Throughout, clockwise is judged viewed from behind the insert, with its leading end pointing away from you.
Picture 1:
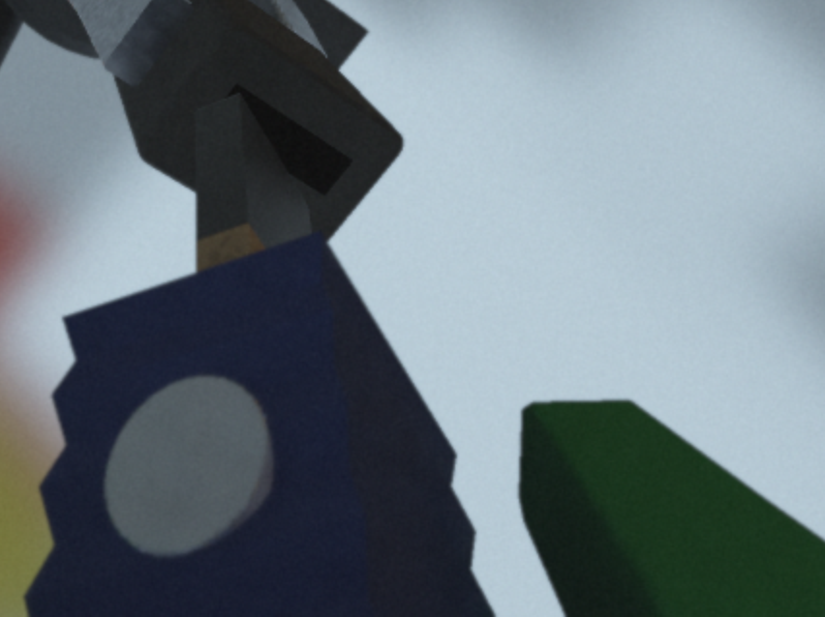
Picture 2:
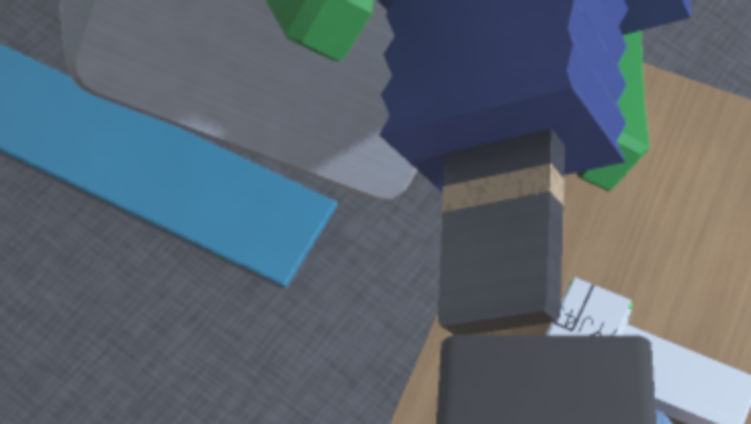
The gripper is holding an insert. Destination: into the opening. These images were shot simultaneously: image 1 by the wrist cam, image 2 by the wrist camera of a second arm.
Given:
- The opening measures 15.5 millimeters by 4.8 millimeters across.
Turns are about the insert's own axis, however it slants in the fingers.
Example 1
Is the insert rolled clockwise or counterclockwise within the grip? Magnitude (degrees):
24.4° counterclockwise
